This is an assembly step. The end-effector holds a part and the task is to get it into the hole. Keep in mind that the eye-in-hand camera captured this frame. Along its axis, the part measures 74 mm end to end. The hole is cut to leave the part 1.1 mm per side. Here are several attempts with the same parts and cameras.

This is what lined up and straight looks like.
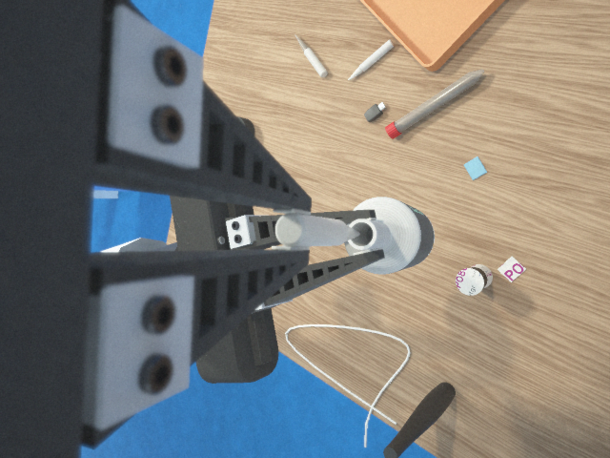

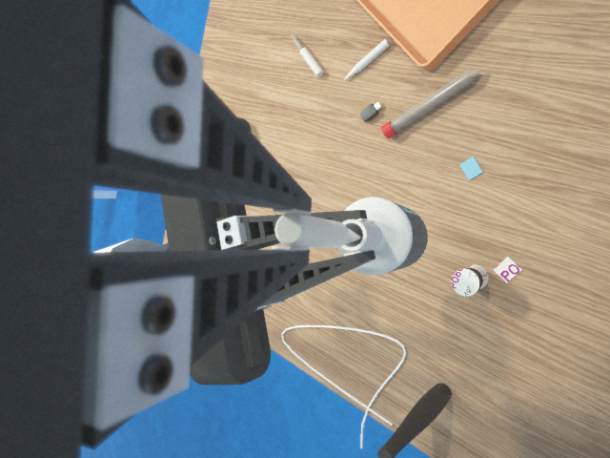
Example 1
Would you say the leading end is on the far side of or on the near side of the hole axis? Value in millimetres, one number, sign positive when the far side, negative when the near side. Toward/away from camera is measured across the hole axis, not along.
-4
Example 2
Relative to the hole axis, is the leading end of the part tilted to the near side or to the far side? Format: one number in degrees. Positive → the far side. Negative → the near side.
0
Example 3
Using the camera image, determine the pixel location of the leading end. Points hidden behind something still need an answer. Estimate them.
(358, 237)
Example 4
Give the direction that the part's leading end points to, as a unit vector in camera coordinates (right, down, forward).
[0.40, 0.05, 0.92]

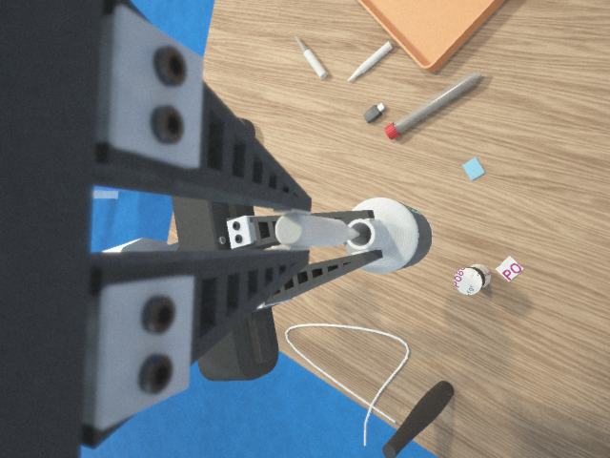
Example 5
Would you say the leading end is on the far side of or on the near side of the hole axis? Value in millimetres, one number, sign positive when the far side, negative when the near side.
-2
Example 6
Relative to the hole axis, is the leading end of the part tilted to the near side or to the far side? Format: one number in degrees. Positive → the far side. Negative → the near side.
0
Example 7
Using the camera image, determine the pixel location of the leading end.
(358, 234)
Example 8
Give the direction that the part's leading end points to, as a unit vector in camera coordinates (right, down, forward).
[0.40, 0.03, 0.92]

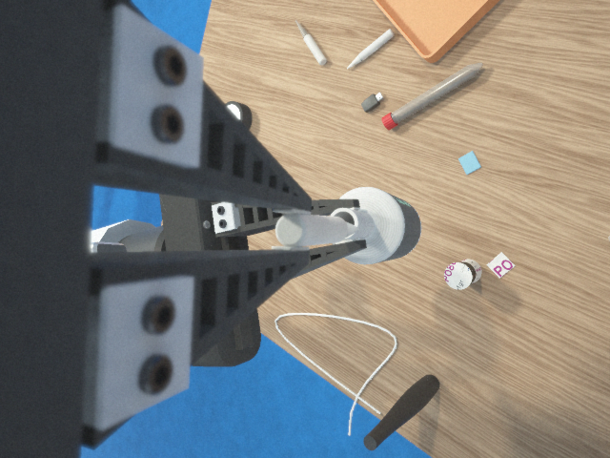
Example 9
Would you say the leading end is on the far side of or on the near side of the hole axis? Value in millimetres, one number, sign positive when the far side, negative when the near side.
-8
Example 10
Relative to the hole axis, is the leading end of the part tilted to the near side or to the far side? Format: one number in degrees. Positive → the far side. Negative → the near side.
0
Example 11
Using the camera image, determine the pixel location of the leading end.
(357, 229)
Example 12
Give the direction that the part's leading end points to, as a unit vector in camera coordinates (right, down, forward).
[0.39, 0.00, 0.92]

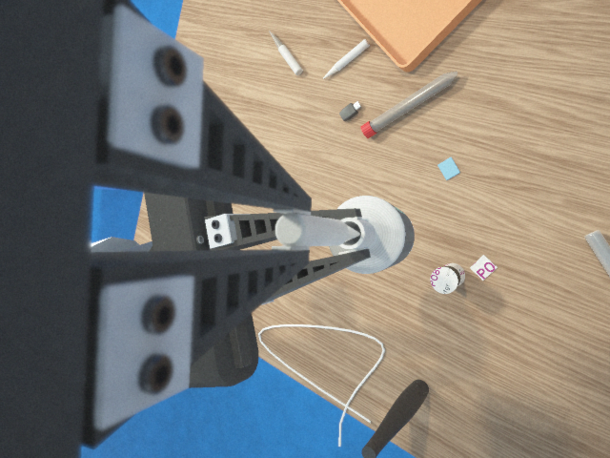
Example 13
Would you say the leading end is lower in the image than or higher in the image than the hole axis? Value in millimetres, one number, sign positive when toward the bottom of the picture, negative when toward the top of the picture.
0
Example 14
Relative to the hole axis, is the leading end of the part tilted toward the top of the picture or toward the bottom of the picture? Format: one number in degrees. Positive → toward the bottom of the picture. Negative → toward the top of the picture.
0
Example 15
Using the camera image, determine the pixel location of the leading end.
(358, 234)
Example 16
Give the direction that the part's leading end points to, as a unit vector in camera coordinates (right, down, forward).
[0.40, 0.03, 0.92]

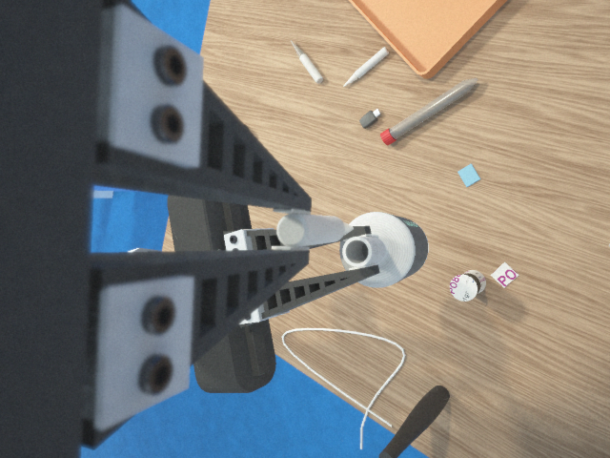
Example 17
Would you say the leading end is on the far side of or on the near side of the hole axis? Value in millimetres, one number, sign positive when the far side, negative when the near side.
0
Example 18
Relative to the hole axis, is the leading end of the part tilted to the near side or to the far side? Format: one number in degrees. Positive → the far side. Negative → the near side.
+2
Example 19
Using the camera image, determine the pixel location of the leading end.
(351, 228)
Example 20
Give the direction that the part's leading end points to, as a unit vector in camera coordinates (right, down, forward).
[0.35, -0.01, 0.94]

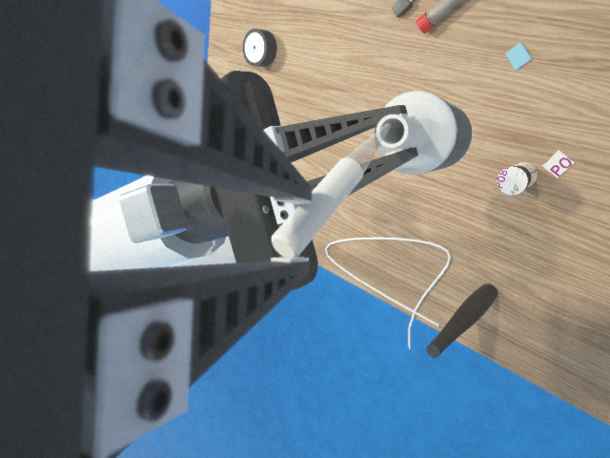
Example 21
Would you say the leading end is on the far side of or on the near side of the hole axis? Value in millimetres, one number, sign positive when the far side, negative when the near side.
-4
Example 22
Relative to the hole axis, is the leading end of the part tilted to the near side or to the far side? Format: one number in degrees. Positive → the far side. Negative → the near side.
-7
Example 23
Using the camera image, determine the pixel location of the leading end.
(388, 125)
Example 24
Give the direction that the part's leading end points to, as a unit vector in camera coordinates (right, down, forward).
[0.55, -0.65, 0.53]

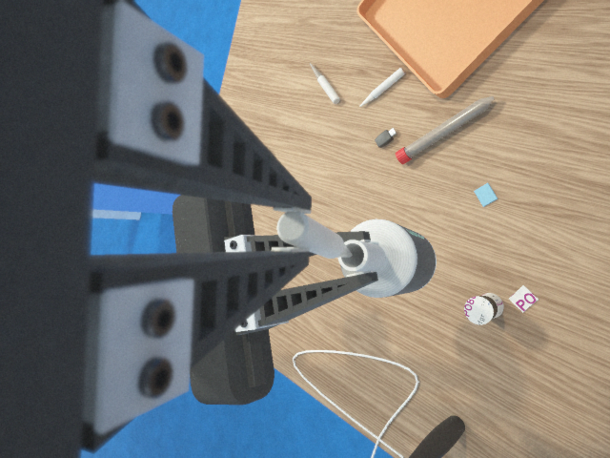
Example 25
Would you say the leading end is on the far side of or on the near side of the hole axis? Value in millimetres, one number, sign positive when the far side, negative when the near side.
0
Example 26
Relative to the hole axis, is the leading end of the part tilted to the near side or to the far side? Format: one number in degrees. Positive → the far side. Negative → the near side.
+6
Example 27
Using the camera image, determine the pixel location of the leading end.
(350, 254)
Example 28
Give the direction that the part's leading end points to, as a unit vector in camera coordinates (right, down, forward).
[0.34, 0.17, 0.93]
